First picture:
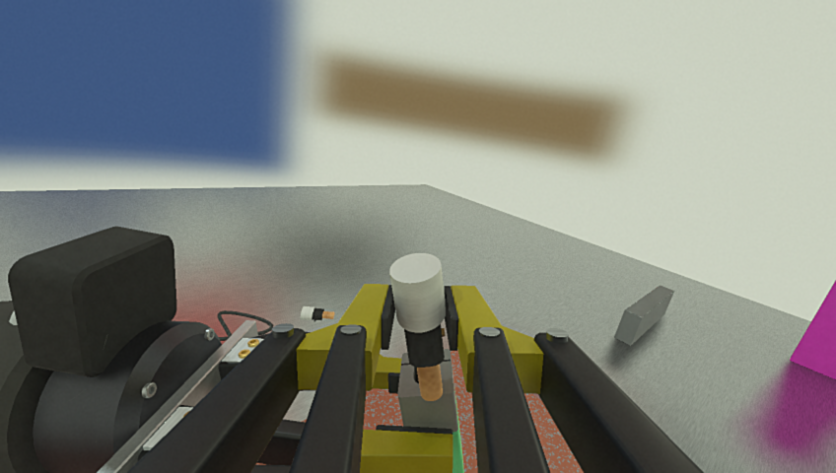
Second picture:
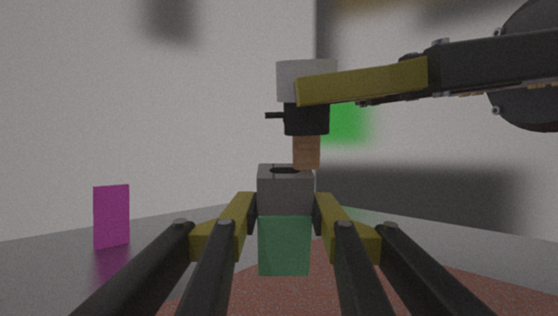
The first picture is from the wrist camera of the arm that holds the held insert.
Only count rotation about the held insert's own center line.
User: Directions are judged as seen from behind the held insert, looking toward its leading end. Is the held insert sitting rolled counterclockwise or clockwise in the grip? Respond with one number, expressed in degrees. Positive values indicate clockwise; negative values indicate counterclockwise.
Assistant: 0
